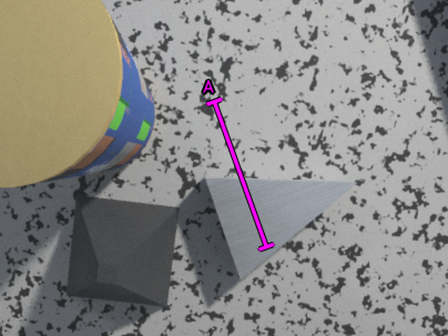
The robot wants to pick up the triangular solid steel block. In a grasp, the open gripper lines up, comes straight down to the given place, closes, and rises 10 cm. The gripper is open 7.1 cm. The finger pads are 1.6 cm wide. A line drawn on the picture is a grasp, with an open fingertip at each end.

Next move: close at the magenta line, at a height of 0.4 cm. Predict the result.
A finger hits the triangular solid steel block on the way in.
